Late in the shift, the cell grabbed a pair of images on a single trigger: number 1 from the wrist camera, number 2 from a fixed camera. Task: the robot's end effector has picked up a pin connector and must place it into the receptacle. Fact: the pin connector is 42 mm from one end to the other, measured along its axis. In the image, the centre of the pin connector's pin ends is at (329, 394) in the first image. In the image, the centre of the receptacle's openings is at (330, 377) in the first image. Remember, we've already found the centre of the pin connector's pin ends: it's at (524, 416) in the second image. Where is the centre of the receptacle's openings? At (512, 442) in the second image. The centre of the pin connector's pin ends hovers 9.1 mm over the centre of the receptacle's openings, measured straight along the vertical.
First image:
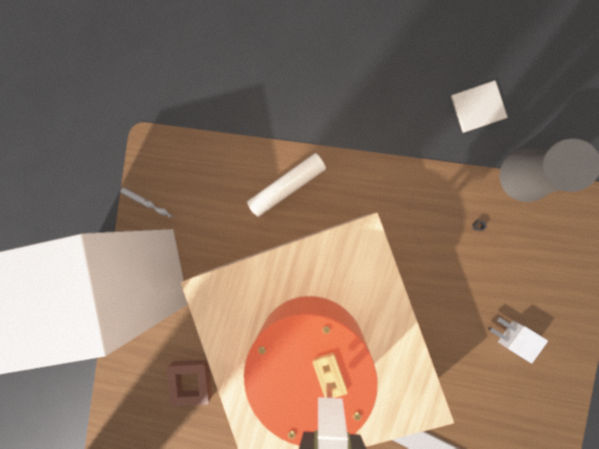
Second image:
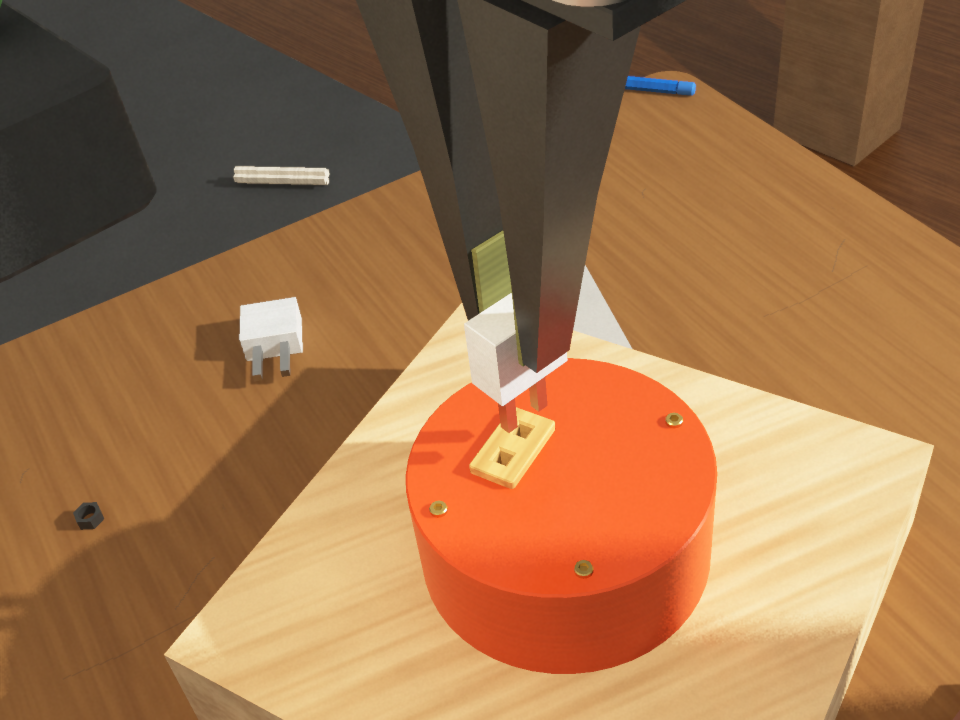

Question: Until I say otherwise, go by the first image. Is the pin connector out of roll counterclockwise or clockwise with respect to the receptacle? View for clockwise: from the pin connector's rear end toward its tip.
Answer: clockwise
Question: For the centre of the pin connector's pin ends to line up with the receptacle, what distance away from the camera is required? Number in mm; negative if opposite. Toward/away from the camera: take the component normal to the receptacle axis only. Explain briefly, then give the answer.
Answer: The first image: tip at (329, 394), receptacle at (330, 377)
The second image: tip at (524, 416), receptacle at (512, 442)
Let g be the gap along the axis, d the offset away from the first image's camera, and s the offset to the right in the first image
s ≈ -1.4 mm
In the first image it looks 8.9 mm out along the axis: 0.57 g + 0.82 d + 0.01 s = 8.9
In the second image it looks 4.3 mm across the axis (right is positive): 0.77 d - 0.64 s = 4.3
Solving: g = 9.3 mm, d = 4.4 mm
Answer: -4.4
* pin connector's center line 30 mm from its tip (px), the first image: (331, 440)
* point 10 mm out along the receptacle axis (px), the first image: (330, 388)
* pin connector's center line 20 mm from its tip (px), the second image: (519, 368)
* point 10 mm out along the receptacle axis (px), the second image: (510, 420)
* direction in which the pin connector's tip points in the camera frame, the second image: [0.09, 0.71, 0.70]
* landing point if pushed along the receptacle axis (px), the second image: (526, 436)
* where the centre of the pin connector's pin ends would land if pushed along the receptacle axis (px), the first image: (328, 384)
